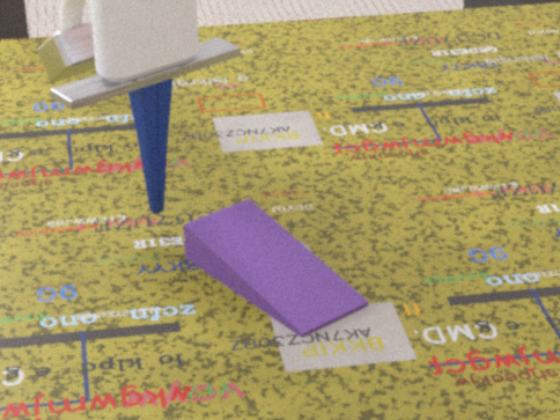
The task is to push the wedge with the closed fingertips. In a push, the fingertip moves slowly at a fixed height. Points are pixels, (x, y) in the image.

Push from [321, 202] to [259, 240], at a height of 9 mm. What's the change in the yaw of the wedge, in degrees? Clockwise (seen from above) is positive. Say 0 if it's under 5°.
-9
